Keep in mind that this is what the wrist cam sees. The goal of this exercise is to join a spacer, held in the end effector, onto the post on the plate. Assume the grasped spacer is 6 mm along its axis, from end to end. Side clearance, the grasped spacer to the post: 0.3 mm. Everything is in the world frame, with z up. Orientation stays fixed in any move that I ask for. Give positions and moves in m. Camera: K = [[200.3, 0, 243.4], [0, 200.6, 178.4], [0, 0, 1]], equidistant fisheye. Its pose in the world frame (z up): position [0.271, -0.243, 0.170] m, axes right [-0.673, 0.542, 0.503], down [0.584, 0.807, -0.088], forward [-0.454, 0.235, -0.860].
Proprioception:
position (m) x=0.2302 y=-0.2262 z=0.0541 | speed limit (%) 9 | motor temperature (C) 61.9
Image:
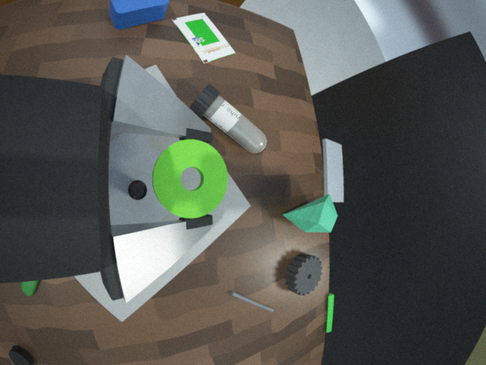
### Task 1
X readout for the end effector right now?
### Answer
0.2302 m
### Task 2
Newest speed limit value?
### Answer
9%
